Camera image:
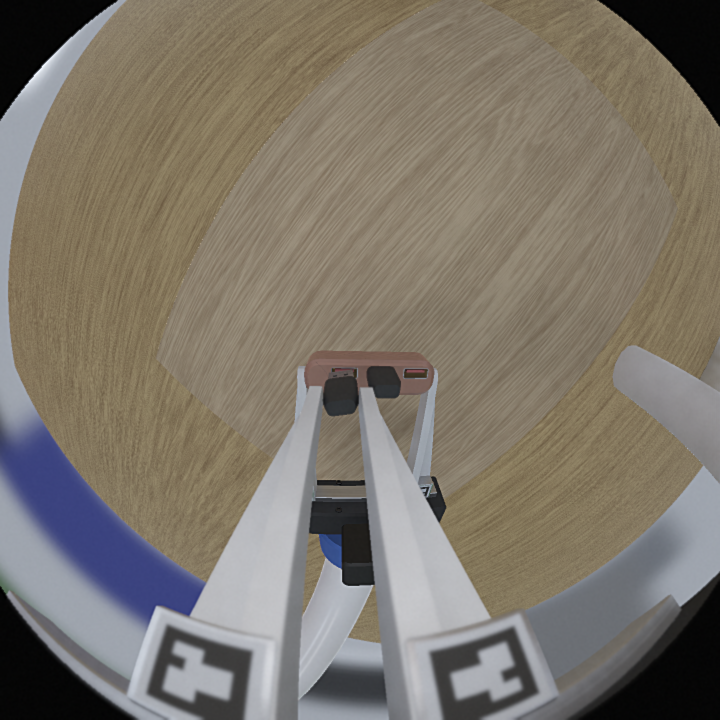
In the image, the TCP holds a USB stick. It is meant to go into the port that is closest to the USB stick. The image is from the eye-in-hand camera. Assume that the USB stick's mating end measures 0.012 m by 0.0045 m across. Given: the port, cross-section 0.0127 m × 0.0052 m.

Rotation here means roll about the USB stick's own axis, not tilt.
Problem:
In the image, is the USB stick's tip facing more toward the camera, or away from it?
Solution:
Away
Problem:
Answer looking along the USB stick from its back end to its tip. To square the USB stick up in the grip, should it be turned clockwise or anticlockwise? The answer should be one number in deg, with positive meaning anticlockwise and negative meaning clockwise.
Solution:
-10
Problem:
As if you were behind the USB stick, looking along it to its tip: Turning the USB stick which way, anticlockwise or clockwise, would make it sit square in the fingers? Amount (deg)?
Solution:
Clockwise, 10°
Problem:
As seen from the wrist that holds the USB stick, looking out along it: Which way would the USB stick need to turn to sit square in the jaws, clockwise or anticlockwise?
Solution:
Clockwise
